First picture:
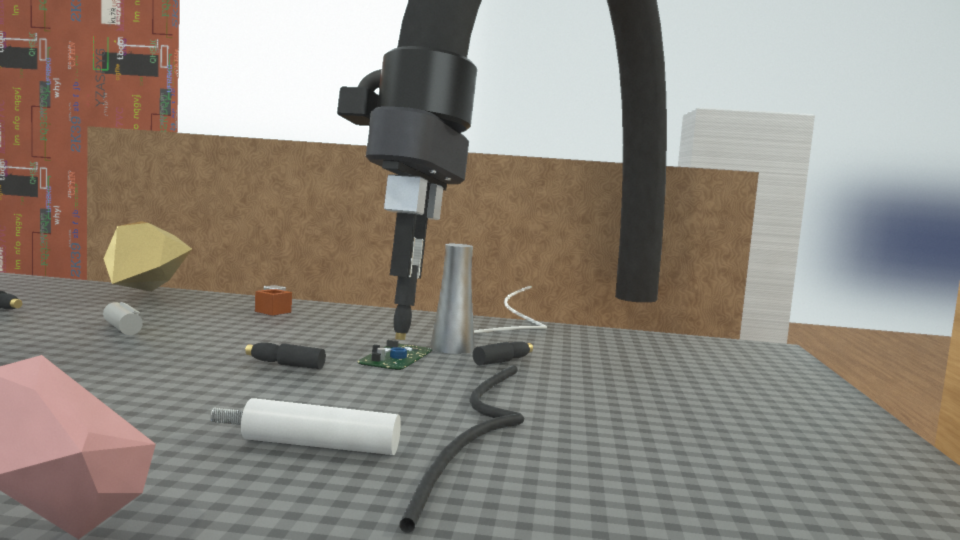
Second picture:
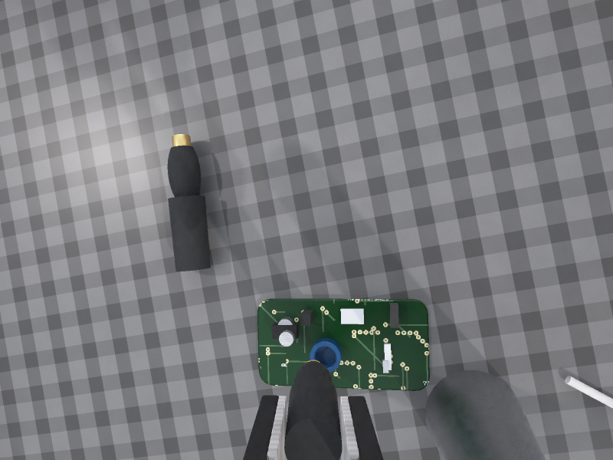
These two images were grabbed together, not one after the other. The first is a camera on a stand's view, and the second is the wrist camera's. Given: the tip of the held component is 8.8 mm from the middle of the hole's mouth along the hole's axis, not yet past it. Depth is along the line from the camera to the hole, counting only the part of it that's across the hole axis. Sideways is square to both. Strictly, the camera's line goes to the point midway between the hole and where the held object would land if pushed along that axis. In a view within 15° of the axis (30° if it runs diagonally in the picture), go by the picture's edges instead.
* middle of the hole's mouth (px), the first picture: (398, 349)
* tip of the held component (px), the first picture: (400, 339)
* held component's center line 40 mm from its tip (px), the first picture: (406, 288)
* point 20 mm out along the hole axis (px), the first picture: (400, 324)
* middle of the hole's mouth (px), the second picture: (325, 357)
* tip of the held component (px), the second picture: (313, 369)
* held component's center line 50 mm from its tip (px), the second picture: (313, 430)
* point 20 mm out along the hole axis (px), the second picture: (318, 374)
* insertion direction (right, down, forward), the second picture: [0.17, -0.01, 0.99]
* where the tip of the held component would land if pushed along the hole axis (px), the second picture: (316, 362)
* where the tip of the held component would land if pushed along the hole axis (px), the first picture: (399, 350)

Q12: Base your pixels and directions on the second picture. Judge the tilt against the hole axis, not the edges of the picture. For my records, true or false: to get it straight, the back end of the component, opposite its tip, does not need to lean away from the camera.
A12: False

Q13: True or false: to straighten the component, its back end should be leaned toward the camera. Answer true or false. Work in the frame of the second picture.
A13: false

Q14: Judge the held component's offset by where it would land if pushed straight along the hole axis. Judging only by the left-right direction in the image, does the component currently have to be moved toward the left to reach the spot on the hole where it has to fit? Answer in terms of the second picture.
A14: No

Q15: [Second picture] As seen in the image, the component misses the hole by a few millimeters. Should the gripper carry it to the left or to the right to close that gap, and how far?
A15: To the right, 2 mm

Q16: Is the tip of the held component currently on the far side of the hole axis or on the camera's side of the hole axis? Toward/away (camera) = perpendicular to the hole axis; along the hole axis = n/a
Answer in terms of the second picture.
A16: far side

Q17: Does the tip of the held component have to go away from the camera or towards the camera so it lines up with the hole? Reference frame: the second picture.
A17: towards

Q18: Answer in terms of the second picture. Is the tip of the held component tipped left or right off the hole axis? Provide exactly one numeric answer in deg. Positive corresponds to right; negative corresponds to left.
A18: -8.0

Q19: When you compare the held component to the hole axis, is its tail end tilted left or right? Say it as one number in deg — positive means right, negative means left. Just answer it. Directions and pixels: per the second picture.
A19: 8.0
